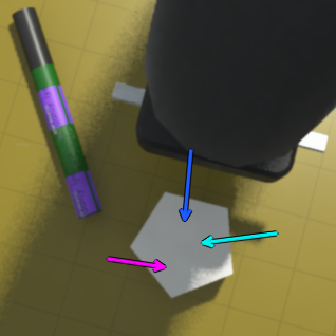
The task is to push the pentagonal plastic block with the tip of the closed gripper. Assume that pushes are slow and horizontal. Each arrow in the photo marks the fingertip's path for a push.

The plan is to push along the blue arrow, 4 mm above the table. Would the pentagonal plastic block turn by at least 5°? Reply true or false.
false

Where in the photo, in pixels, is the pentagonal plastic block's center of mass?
(184, 244)

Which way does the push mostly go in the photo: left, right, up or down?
down

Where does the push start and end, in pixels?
From (190, 150) to (184, 219)
